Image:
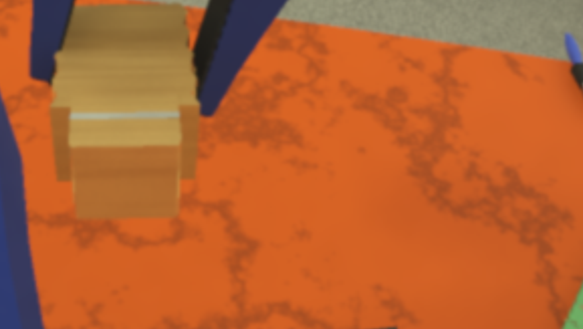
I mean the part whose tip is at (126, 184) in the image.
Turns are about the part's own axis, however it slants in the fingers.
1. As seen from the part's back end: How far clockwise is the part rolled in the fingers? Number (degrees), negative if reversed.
17.9

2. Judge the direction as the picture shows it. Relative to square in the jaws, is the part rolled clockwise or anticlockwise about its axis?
anticlockwise
